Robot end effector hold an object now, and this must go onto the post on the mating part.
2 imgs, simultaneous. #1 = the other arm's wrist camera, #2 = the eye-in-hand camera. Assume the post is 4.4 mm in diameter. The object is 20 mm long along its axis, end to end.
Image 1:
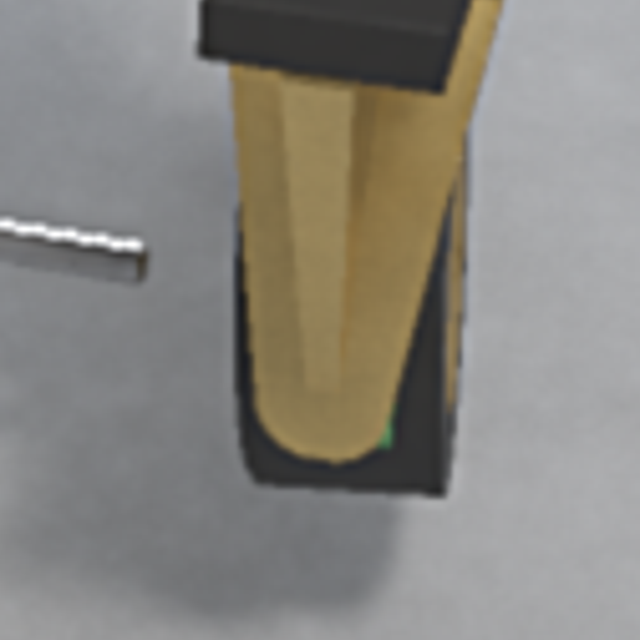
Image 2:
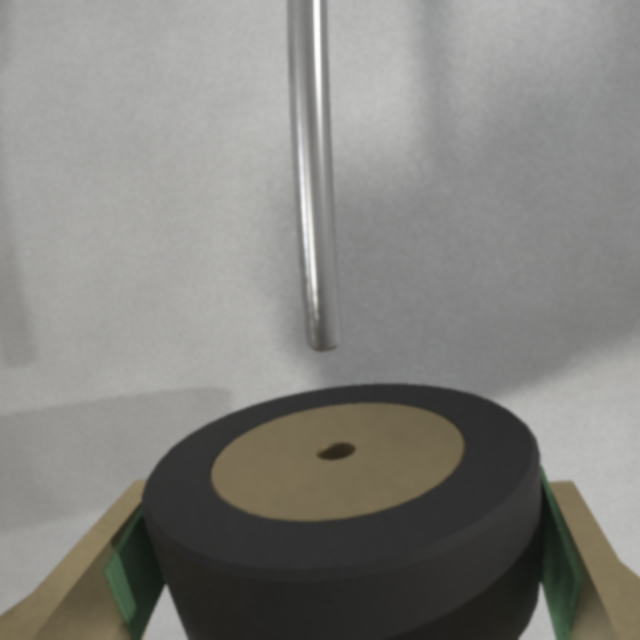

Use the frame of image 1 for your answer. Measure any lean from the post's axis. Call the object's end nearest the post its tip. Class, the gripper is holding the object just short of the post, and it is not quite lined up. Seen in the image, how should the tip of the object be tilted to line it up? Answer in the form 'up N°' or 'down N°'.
up 6.3°

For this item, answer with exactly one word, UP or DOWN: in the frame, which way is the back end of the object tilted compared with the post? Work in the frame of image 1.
UP

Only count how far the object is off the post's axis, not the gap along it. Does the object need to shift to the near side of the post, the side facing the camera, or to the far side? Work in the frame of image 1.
far

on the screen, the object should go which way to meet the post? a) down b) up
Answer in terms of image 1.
a

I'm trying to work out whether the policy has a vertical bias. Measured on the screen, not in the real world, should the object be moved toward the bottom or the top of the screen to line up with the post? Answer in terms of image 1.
Bottom
